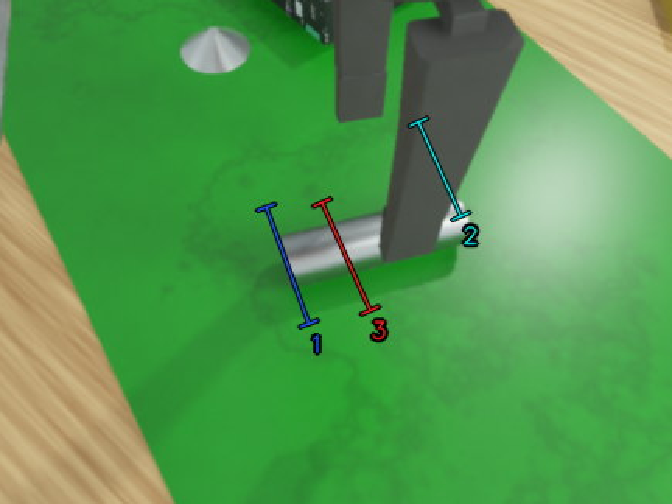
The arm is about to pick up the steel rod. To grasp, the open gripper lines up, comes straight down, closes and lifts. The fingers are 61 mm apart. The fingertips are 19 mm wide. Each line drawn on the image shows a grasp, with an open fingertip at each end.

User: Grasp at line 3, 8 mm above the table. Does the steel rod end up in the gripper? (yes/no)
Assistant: yes
